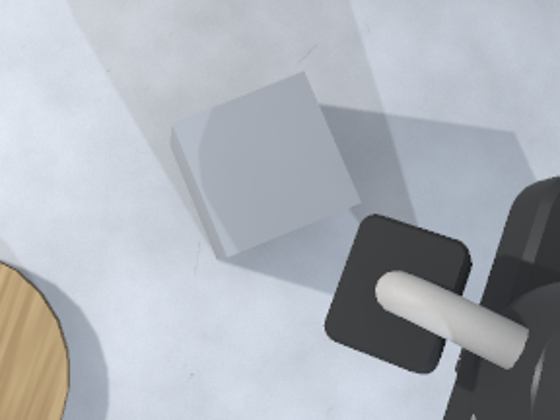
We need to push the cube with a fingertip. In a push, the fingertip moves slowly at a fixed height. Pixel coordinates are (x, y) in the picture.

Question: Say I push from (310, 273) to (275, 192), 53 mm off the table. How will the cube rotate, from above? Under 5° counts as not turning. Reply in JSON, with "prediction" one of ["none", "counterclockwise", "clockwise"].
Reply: {"prediction": "none"}
